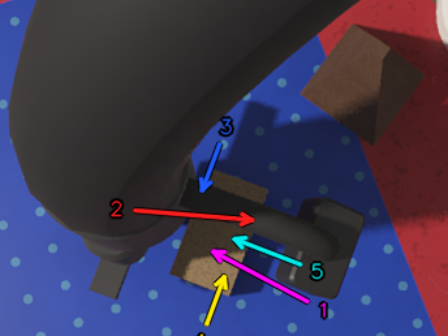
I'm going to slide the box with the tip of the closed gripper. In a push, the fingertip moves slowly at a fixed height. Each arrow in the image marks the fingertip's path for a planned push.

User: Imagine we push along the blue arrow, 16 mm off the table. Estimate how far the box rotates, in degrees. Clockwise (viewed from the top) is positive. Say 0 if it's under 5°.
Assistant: -12

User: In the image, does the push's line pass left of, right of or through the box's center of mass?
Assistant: Left of it

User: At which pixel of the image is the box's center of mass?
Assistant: (219, 232)

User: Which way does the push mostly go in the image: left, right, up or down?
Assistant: down

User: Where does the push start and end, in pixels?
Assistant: From (219, 144) to (202, 190)
